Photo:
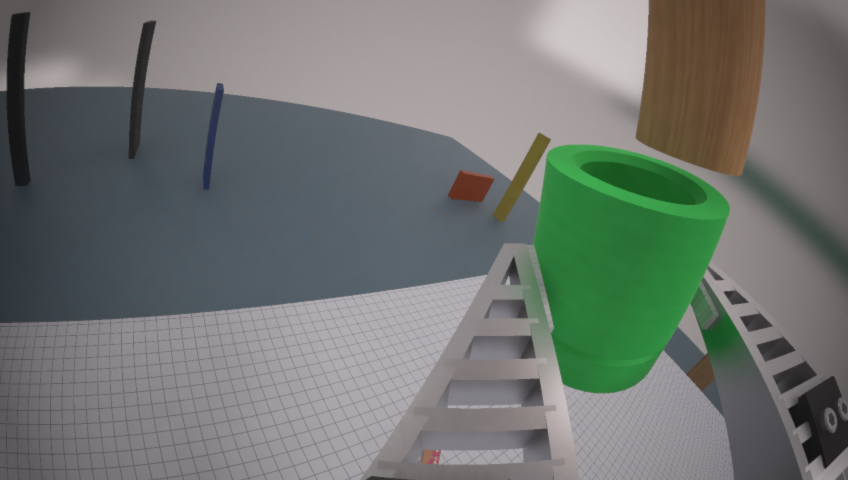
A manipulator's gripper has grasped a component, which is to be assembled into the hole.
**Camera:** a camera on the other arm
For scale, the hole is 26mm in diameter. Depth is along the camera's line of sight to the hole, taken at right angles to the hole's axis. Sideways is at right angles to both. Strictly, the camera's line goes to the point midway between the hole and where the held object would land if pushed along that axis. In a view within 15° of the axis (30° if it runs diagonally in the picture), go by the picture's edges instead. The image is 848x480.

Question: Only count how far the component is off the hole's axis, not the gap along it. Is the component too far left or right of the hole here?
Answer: right
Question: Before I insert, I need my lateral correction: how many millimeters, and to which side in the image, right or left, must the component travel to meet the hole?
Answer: 9.3 mm, left
